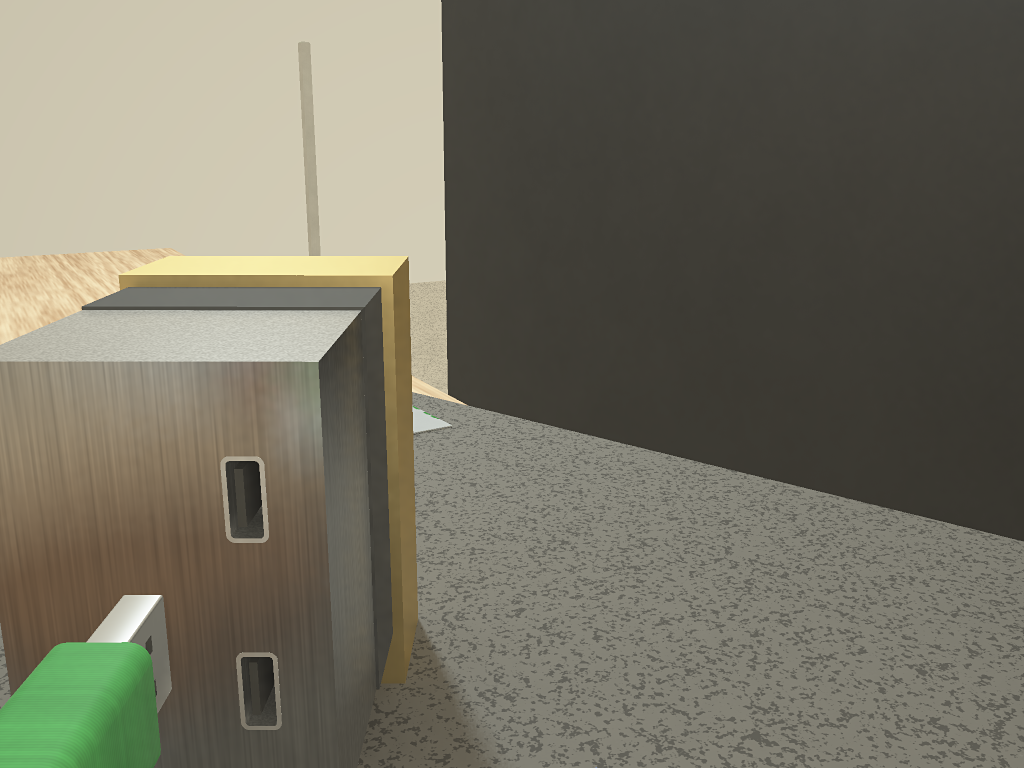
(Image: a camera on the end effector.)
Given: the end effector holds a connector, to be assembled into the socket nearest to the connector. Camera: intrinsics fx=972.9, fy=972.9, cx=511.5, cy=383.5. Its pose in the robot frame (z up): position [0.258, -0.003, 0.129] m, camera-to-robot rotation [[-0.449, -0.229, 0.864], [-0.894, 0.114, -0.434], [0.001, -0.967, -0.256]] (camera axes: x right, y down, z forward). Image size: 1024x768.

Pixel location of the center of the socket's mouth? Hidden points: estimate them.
(245, 500)
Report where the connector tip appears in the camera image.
(148, 642)
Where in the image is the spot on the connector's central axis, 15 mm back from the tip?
(95, 720)
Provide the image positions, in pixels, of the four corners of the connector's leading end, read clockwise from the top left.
(123, 594), (163, 593), (172, 689), (133, 689)
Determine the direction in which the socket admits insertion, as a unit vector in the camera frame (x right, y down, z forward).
[0.00, -0.26, 0.97]
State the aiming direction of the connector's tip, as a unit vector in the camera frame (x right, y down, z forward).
[-0.02, -0.25, 0.97]
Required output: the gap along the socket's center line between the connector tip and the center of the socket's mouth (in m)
0.0409 m
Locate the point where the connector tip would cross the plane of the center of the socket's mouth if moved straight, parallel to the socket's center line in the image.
(245, 505)
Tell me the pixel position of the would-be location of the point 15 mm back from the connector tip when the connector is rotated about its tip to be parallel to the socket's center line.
(92, 721)
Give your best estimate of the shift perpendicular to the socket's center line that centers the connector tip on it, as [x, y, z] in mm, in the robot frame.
[0.0, 0.0, 0.9]
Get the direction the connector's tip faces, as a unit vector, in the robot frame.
[0.90, -0.43, -0.01]
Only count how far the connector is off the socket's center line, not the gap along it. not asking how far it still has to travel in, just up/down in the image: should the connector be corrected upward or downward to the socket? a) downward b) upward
b
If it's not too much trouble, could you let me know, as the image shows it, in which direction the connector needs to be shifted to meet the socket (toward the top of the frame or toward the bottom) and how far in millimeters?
Toward the top of the frame, 0.9 mm
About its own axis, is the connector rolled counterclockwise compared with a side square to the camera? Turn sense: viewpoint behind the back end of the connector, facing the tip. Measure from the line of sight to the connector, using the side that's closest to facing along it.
yes
